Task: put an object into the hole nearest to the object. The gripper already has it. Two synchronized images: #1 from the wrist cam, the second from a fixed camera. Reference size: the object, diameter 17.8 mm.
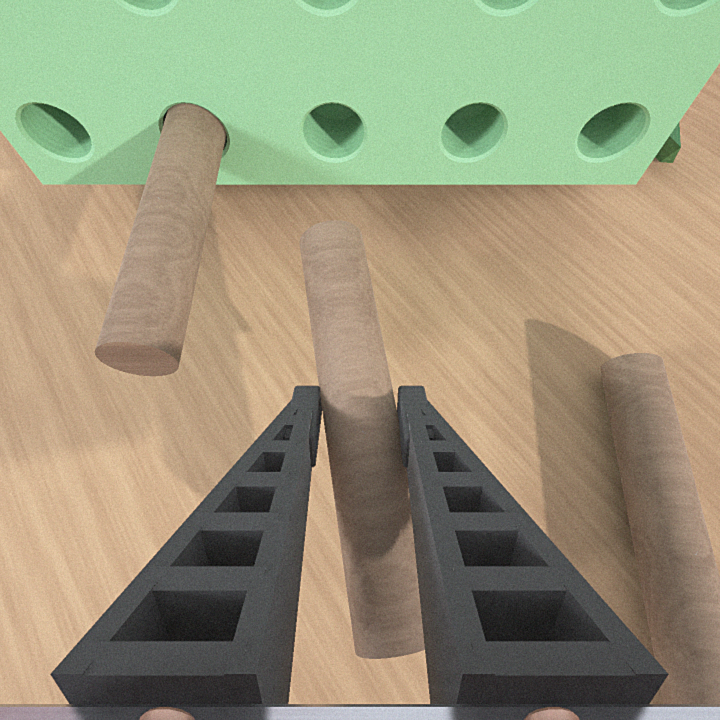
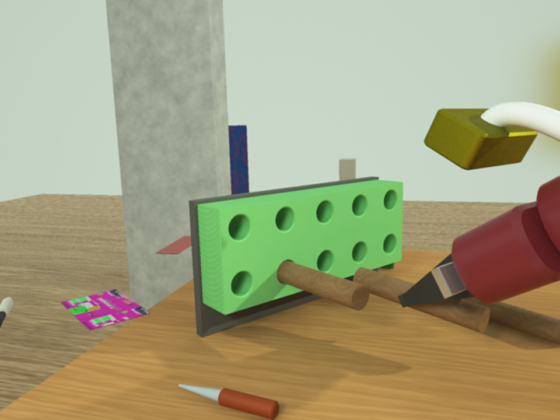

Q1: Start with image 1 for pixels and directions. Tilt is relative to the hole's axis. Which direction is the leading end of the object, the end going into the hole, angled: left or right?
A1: left

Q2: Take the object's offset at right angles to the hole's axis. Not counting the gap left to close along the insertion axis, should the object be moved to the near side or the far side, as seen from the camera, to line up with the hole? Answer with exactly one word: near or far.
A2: near

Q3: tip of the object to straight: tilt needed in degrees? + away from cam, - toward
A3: +5°
